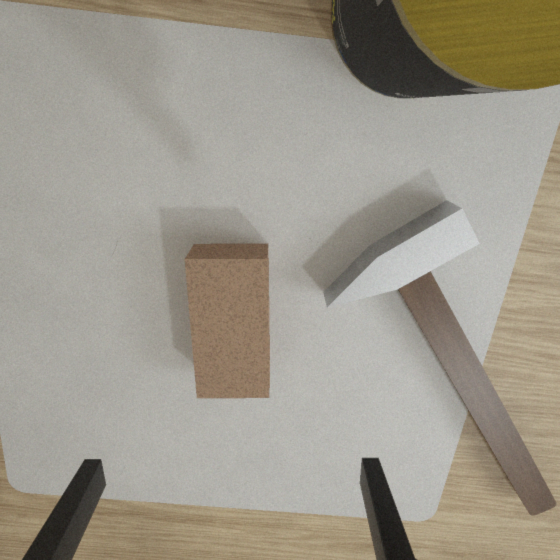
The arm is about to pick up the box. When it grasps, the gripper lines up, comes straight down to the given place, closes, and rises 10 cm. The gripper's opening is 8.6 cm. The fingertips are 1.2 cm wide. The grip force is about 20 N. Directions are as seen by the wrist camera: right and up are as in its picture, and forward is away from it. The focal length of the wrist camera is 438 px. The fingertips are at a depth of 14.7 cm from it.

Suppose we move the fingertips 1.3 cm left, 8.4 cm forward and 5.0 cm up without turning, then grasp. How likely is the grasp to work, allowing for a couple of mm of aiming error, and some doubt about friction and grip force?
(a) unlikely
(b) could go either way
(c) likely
c
